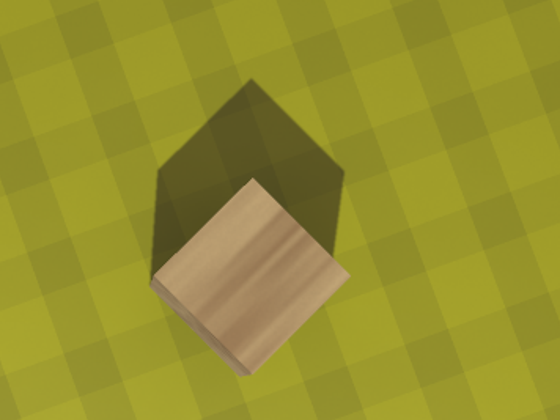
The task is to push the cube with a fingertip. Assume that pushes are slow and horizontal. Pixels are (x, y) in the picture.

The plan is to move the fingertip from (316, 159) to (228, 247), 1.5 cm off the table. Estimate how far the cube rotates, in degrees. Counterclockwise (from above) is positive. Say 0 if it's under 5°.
28
